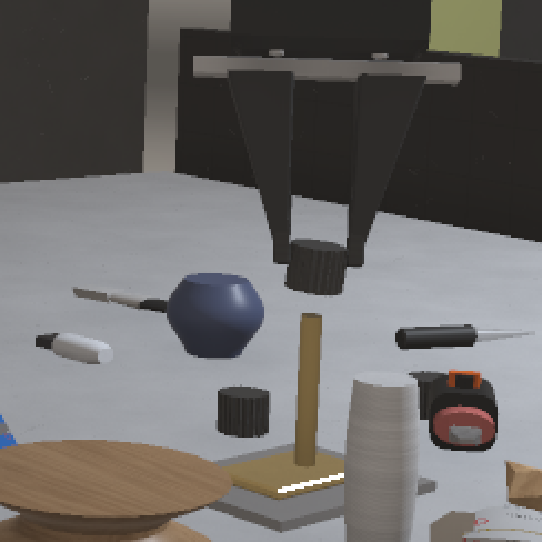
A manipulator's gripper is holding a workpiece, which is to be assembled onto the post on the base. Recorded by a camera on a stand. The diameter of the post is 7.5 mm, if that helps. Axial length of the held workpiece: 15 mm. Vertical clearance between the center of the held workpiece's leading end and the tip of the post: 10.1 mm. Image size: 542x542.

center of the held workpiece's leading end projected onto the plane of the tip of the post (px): (312, 317)

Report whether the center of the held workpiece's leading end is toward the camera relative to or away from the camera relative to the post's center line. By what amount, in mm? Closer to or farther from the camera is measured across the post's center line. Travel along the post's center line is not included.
Unclear from this view: somewhere between 15.0 mm toward and 1.0 mm away. A closer look or another angle would help.
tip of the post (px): (311, 315)

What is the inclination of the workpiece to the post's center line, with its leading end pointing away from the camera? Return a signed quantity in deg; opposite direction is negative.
0.8

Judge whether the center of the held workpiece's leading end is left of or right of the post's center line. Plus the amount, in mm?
right, 0.2 mm

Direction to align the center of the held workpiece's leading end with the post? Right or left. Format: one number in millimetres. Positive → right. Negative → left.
-0.2

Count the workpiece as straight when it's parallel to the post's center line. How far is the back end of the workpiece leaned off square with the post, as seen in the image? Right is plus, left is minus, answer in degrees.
5.5°

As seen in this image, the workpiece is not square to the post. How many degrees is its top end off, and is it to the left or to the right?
5.5 degrees, to the right
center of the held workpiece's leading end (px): (313, 288)
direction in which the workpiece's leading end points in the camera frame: [-0.11, 0.98, 0.18]
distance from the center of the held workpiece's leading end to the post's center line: 4.3 mm
